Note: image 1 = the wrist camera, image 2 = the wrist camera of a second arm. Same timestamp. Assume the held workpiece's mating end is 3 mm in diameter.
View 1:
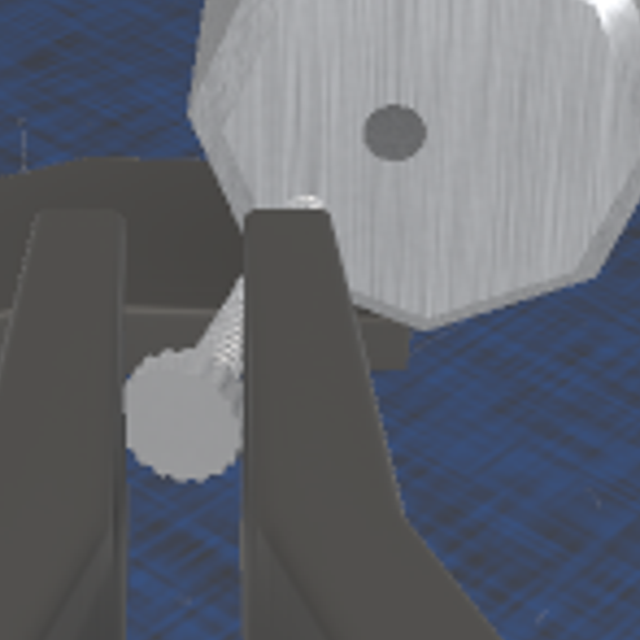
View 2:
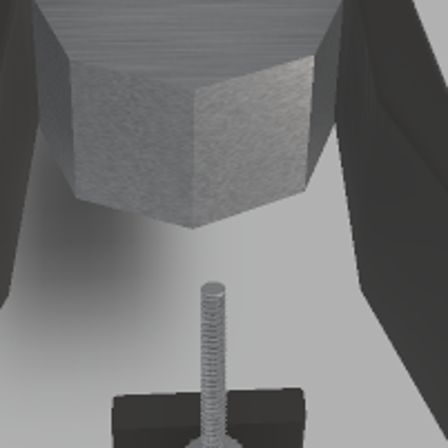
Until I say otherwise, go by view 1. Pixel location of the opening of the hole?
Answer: x=394, y=133

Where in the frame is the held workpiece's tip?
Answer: x=309, y=214

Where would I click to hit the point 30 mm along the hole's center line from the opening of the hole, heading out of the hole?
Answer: x=394, y=373

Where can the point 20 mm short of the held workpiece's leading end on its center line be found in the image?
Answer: x=206, y=379

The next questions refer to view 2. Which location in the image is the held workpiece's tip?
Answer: x=213, y=287

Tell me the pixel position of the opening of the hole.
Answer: x=191, y=151

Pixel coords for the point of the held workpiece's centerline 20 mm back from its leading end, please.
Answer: x=213, y=433

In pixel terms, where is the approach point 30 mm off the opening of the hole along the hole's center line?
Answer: x=189, y=334

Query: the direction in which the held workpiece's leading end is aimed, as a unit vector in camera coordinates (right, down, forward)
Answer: [0.02, -0.96, -0.30]

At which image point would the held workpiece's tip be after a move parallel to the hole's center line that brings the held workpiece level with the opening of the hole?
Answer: x=215, y=185

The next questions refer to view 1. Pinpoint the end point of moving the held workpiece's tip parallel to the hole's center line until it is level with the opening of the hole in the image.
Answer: x=316, y=97

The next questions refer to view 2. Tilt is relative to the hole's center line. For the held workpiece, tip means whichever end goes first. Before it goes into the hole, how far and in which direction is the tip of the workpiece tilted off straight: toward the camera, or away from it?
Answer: 15° away from the camera

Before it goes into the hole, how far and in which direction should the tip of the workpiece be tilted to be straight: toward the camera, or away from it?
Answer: 15° toward the camera

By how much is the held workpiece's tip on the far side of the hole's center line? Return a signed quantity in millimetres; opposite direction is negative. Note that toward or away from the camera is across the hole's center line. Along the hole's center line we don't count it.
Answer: -5.3

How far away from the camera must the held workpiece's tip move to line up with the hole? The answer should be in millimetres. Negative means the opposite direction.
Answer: 5.3
